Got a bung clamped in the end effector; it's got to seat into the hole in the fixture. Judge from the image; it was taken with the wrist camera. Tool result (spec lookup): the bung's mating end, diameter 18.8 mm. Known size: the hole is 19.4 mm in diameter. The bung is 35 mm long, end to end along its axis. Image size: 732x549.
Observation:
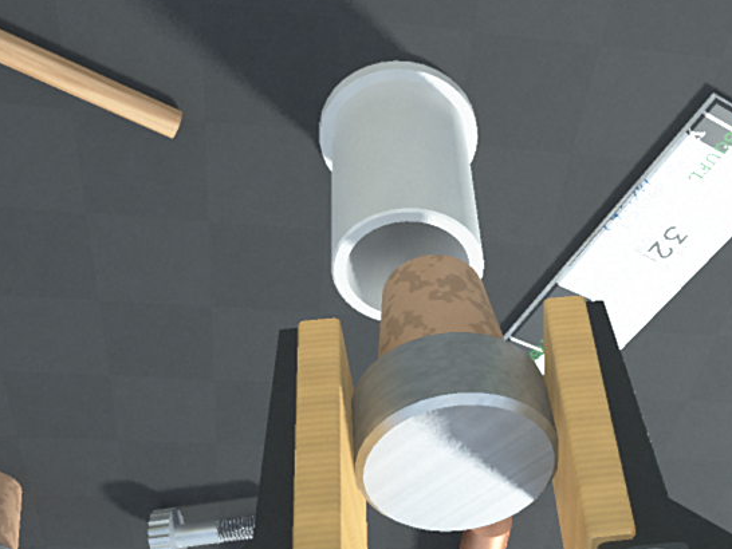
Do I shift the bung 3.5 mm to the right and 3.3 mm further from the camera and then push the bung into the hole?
Not yet. That move goes the wrong way. Swing the bung's tail end 2° to the left and 2° further from the camera, pivoting on its tip. Move the bung 3.5 mm to the left and 3.3 mm further from the camera. Then slide it straight in.
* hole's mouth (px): (408, 270)
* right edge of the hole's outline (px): (470, 266)
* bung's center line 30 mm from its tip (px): (455, 444)
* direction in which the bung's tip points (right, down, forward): [-0.13, -0.74, 0.66]
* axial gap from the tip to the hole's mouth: 9.5 mm
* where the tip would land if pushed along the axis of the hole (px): (429, 253)
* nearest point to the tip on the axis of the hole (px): (411, 313)
